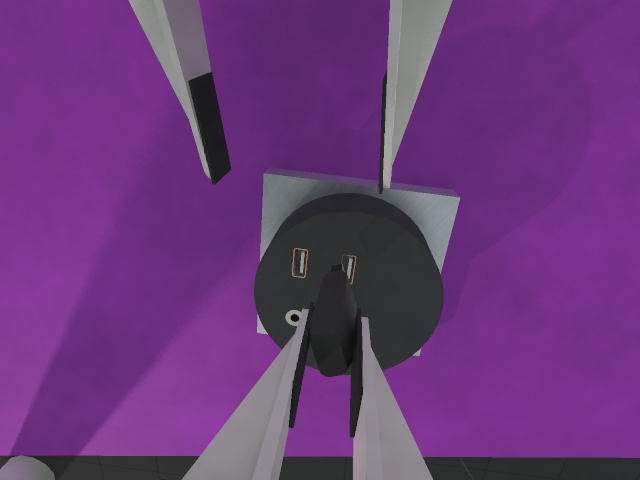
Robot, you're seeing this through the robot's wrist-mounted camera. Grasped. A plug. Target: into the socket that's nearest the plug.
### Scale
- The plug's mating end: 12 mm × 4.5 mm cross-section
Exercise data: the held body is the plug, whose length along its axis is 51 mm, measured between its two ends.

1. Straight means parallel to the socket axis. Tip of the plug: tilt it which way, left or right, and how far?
2° to the left
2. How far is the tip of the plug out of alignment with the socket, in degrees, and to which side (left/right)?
2 degrees, right
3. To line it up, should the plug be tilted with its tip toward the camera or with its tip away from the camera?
Tilt it 4° with its tip toward the camera.
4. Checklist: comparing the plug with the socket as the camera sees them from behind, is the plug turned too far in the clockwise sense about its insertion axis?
No
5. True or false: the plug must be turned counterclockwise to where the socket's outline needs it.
False
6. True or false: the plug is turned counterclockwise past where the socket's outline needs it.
True
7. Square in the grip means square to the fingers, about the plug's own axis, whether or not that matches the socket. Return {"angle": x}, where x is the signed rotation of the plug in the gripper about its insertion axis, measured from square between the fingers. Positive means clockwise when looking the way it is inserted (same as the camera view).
{"angle": -23}
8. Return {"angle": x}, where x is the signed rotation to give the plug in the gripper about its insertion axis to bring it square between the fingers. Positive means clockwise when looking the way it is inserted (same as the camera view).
{"angle": 23}
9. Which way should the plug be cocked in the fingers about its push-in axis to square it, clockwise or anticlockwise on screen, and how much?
clockwise, 23°
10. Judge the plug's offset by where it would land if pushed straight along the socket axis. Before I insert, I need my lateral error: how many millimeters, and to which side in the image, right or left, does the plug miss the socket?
2.2 mm, left
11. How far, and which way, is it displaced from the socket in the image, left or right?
2.2 mm left
